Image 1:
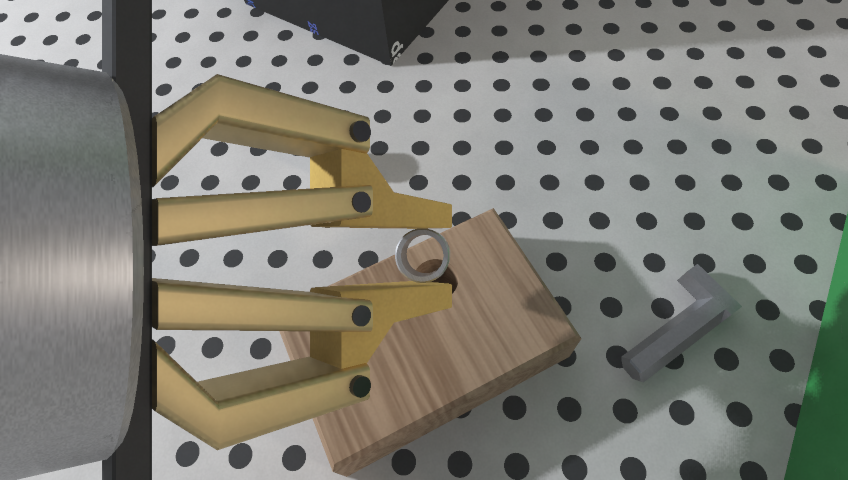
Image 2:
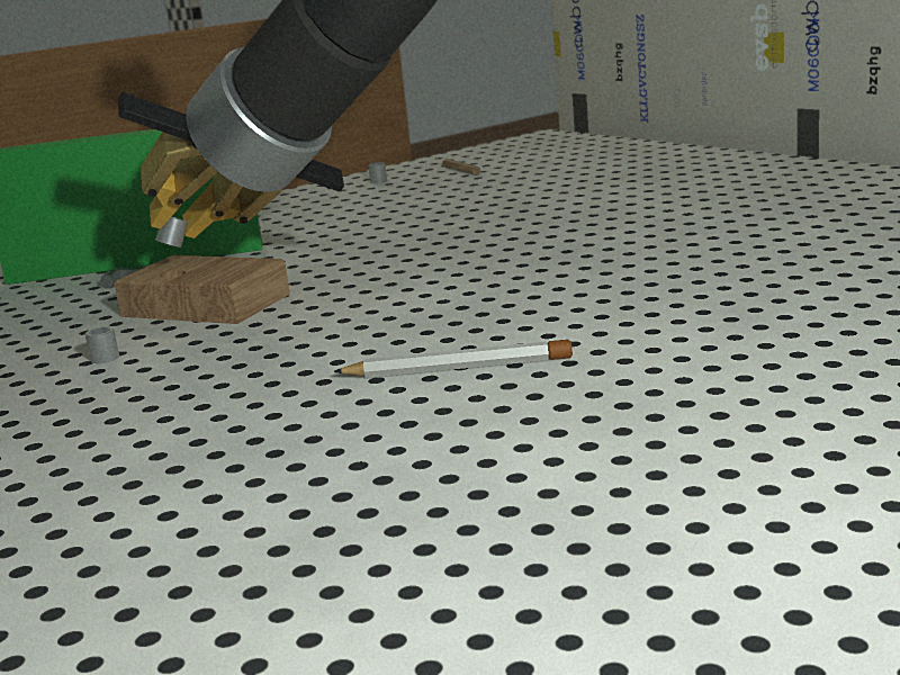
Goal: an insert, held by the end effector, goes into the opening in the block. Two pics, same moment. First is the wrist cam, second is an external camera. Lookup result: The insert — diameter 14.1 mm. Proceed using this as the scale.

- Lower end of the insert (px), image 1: (425, 254)
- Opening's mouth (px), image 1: (435, 279)
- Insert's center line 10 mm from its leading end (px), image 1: (423, 255)
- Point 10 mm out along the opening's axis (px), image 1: (434, 266)
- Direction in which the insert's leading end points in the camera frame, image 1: [0.07, 0.00, 1.00]
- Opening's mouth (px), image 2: (172, 274)
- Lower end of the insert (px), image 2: (168, 243)
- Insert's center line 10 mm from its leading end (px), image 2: (173, 226)
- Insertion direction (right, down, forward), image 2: [0.10, 0.94, 0.33]
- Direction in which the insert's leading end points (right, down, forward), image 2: [-0.29, 0.96, 0.04]
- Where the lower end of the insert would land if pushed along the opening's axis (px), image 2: (174, 275)
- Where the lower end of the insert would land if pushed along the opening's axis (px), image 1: (428, 279)
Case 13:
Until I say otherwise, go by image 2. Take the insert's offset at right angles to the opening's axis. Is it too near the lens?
Yes
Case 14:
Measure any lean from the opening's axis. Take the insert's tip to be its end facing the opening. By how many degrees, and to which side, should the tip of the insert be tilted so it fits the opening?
26° to the right
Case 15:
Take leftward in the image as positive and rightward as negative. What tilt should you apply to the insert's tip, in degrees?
-26°
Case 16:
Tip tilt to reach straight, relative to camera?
11° away from the camera.
